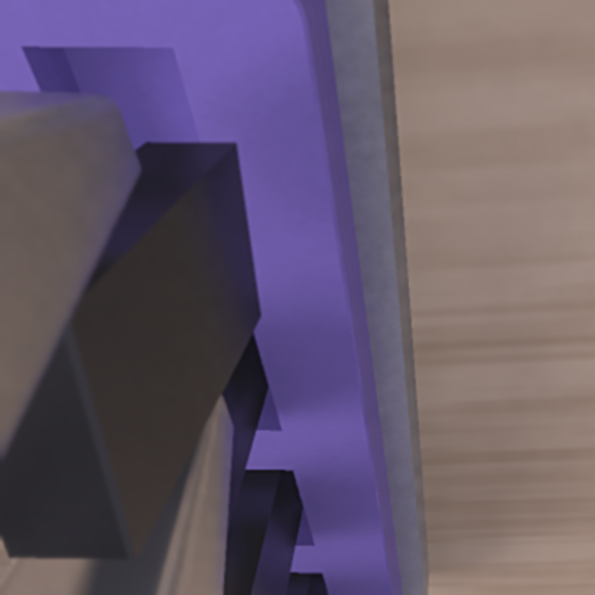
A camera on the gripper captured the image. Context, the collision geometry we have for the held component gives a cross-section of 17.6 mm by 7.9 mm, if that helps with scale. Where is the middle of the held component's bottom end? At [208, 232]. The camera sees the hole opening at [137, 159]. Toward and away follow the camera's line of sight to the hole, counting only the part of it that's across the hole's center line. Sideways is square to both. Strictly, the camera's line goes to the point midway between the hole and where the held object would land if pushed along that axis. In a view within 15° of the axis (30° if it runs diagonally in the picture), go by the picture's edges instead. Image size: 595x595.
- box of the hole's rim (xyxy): [21, 46, 230, 250]
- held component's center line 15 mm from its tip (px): [142, 314]
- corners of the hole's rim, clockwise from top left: [21, 46], [173, 47], [230, 250], [108, 249]
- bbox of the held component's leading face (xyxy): [147, 140, 262, 314]
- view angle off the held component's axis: 31 degrees
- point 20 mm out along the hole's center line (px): [40, 307]
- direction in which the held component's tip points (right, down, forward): [0.01, -0.44, 0.90]
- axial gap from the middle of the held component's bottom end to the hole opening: 6.0 mm
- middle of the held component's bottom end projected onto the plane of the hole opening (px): [225, 194]

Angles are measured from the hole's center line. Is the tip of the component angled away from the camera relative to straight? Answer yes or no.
yes

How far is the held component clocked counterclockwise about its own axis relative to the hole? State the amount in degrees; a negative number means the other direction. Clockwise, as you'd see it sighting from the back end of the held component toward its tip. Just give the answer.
0

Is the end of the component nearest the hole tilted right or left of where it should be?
right

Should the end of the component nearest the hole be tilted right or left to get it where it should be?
left
